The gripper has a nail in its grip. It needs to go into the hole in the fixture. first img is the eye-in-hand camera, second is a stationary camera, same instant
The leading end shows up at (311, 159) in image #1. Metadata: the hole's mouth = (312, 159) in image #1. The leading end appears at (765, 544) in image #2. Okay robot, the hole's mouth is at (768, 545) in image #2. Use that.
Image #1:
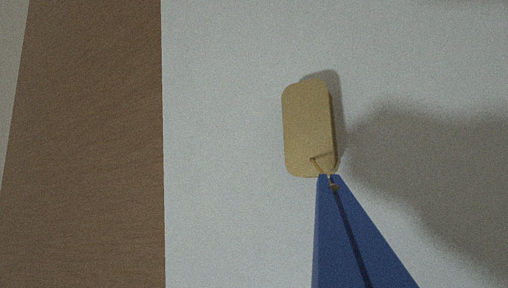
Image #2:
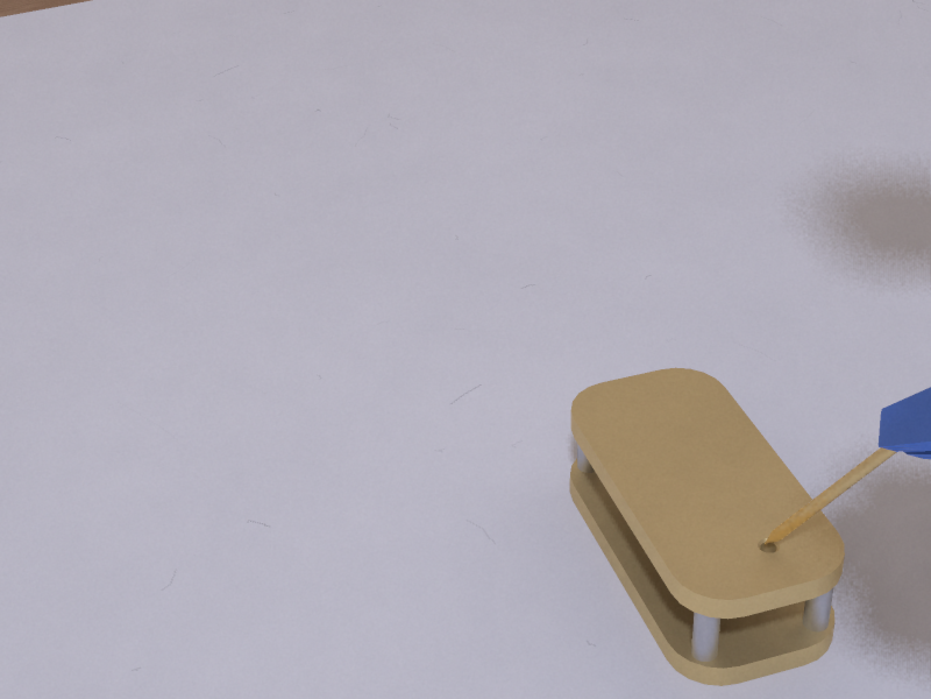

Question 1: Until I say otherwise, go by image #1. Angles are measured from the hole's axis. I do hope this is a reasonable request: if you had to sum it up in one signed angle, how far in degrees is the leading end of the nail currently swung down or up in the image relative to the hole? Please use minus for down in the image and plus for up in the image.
+11°
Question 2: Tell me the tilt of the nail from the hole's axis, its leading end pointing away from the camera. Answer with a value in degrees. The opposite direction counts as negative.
+32
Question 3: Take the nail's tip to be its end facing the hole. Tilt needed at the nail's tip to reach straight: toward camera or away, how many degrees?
Toward, 32°
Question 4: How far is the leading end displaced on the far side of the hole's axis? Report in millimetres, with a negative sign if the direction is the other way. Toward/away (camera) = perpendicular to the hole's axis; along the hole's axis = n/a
+0.7
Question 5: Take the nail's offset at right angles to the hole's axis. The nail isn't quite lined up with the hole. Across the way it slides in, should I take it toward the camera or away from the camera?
toward
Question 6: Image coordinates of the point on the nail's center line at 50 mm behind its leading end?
(333, 188)
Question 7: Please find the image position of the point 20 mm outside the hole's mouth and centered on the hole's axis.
(304, 156)
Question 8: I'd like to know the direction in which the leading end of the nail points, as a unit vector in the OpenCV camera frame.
[0.04, -0.21, 0.98]
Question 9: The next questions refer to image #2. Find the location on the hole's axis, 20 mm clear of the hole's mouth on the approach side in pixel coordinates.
(777, 463)
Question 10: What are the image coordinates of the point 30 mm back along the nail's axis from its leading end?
(866, 466)
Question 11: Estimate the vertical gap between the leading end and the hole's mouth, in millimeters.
0.2 mm
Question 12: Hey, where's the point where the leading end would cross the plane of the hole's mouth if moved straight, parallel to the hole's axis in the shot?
(765, 545)
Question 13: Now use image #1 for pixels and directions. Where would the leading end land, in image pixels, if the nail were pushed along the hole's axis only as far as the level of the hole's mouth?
(311, 159)
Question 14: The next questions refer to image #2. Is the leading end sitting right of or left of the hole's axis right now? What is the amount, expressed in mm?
Left, 0.7 mm
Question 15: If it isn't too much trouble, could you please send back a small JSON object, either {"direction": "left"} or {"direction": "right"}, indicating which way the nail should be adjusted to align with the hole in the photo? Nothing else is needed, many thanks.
{"direction": "right"}
